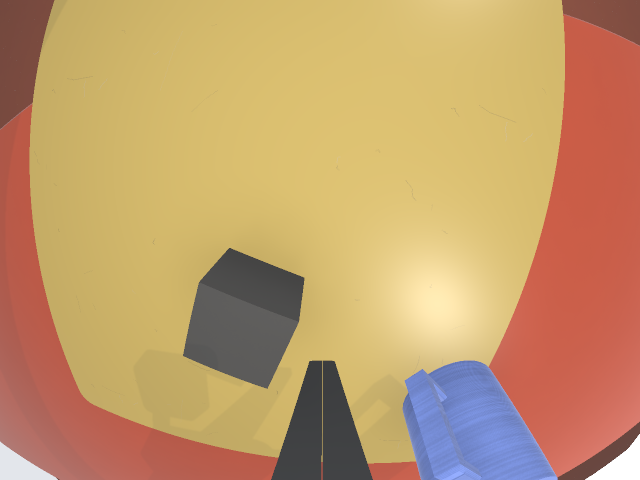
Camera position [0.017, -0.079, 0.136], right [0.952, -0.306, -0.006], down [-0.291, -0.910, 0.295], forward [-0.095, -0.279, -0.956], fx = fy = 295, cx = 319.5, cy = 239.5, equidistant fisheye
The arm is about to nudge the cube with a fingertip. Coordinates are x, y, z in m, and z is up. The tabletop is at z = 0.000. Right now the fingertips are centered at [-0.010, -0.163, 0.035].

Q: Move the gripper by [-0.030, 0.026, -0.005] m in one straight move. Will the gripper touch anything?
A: Yes.

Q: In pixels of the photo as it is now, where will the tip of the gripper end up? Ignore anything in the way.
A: [240, 326]

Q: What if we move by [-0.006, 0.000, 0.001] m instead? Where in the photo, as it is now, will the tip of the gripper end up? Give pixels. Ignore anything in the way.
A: [309, 368]

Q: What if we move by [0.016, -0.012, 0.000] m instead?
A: [364, 372]

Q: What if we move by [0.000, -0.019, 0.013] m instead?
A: [335, 411]

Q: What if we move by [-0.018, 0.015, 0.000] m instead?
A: [271, 347]

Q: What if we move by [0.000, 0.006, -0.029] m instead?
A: [318, 317]
